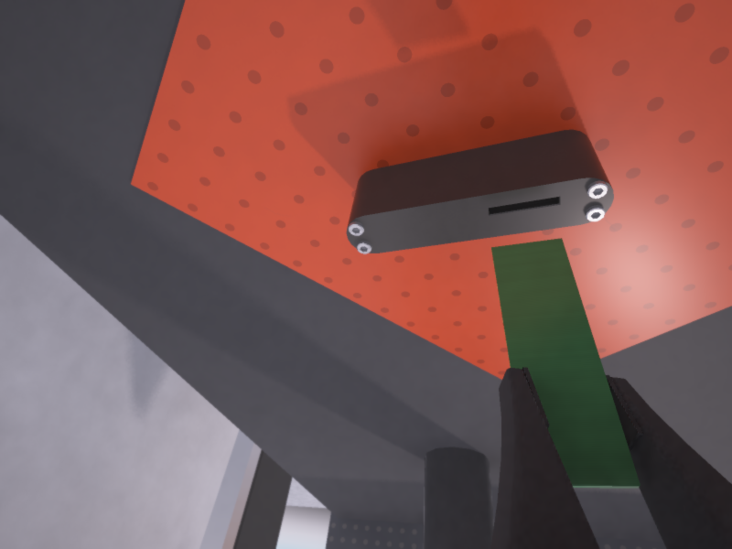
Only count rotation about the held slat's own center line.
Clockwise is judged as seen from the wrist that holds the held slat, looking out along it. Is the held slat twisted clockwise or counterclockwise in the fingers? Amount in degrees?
counterclockwise, 20.5°
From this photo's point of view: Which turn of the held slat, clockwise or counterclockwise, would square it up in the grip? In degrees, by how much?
clockwise, 20.5°
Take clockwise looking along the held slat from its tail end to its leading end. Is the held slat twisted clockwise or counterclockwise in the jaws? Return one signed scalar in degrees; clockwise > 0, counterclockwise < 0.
-20.5
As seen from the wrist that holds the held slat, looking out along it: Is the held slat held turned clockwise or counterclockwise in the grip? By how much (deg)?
counterclockwise, 20.5°
